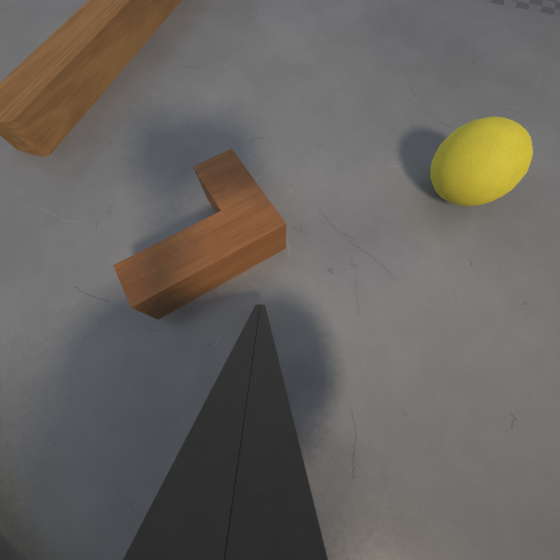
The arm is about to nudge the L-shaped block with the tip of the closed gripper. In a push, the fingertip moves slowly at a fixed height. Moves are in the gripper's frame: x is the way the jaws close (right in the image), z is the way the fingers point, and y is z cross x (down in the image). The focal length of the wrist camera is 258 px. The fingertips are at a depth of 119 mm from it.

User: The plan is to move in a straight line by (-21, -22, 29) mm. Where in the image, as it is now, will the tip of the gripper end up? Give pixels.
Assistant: (219, 242)

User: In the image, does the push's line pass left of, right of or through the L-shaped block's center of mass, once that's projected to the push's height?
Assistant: Through it

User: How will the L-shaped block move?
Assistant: It slides along with almost no turn.
